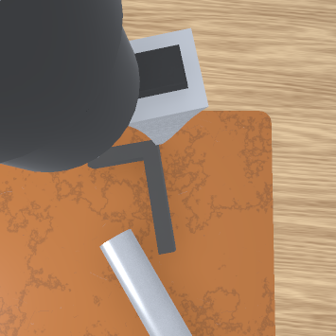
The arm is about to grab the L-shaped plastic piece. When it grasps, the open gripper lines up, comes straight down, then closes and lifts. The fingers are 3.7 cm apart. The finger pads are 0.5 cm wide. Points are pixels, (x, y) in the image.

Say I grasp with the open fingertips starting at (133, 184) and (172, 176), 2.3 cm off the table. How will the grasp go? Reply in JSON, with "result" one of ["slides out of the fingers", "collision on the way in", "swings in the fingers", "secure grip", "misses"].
{"result": "misses"}
